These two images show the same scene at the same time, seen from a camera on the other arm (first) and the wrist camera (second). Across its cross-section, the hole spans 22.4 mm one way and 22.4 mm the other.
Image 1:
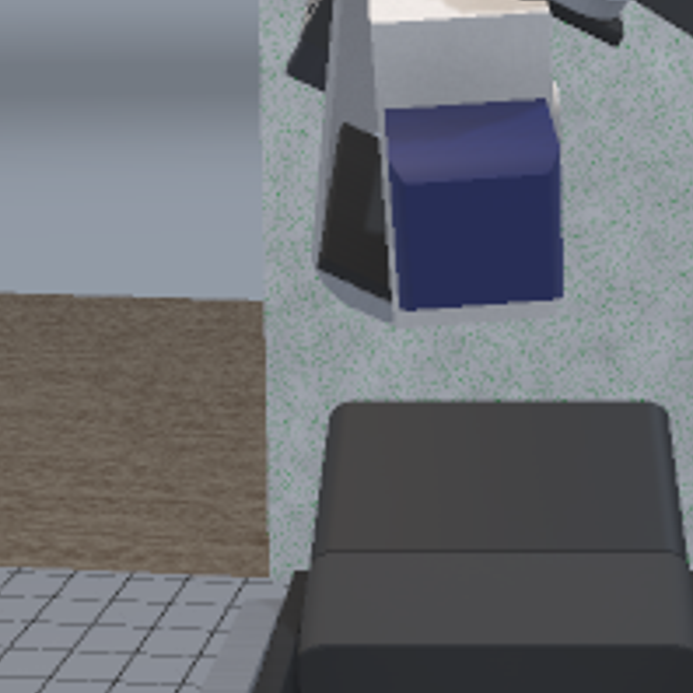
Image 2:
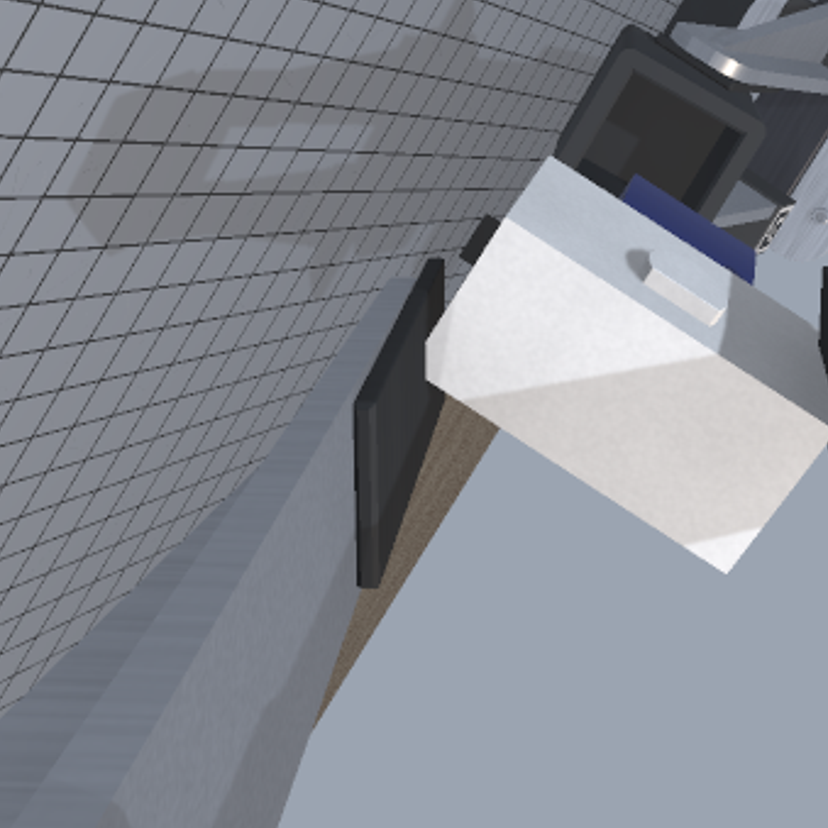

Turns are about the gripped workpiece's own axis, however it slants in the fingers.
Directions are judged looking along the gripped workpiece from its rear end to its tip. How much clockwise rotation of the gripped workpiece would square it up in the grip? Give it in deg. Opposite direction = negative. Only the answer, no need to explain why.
-31.0
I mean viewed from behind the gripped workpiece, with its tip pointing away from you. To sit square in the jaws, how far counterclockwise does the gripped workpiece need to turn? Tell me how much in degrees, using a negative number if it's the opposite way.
31.0
